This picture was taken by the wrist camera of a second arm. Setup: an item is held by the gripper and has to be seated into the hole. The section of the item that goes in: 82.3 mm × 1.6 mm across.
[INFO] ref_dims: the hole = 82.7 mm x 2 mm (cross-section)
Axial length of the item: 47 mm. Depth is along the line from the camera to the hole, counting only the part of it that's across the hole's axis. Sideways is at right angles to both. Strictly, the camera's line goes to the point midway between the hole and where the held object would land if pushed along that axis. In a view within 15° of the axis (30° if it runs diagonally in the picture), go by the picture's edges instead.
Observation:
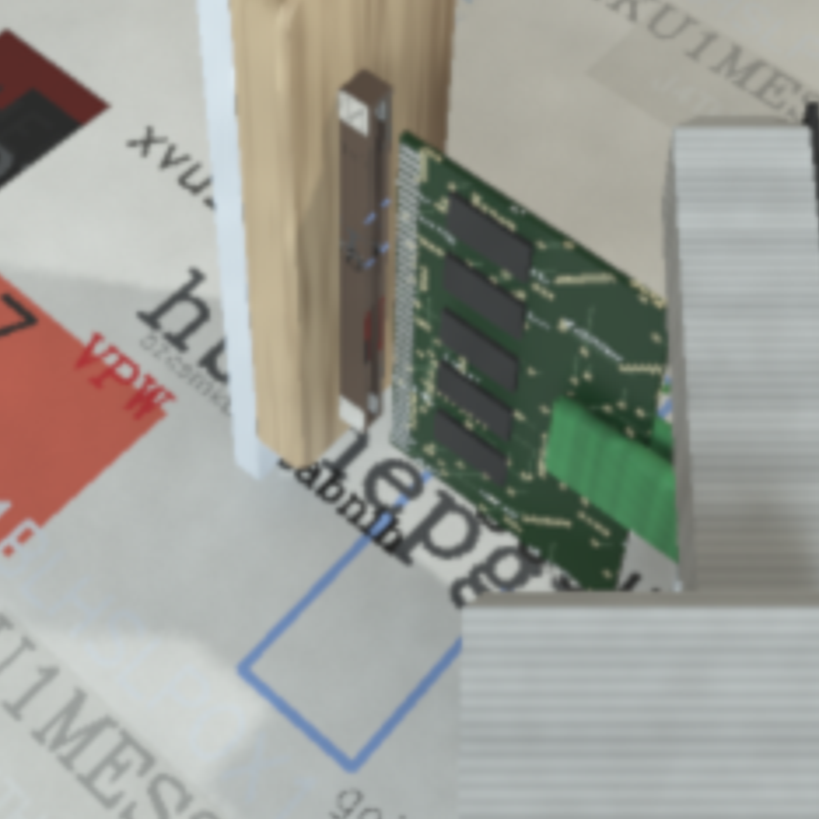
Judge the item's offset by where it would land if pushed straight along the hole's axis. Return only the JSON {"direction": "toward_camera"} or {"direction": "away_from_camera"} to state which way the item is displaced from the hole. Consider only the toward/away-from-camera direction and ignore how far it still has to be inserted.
{"direction": "away_from_camera"}
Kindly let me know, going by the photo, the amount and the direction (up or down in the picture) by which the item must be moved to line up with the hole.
Up, 1.1 mm
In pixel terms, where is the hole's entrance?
(376, 278)
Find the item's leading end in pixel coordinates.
(397, 302)
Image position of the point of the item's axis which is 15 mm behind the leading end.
(471, 355)
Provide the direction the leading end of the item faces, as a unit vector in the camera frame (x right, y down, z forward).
[-0.79, -0.47, 0.39]
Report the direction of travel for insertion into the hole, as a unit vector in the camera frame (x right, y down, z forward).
[-0.79, -0.47, 0.39]
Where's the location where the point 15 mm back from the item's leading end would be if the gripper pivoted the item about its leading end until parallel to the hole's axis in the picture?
(472, 355)
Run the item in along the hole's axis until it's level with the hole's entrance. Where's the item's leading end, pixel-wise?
(377, 288)
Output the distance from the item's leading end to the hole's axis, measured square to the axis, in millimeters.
3.0
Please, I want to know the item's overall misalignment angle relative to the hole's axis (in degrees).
0.6
